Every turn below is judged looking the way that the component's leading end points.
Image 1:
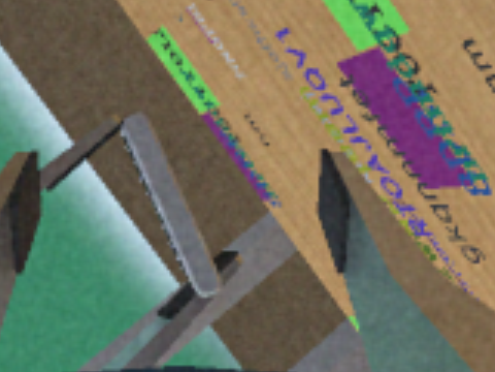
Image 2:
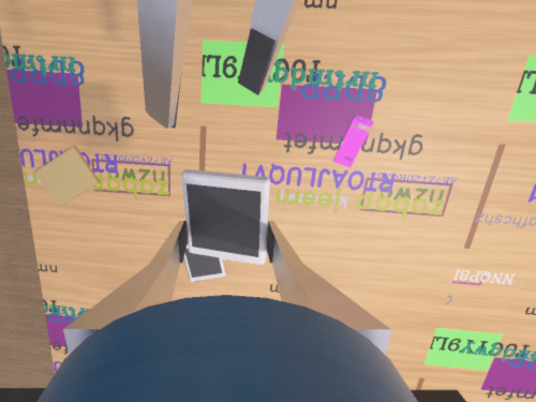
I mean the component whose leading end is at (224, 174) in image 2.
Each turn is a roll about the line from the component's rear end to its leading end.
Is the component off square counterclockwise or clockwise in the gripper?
Counterclockwise
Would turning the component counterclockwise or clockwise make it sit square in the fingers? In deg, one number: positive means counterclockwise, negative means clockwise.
-17
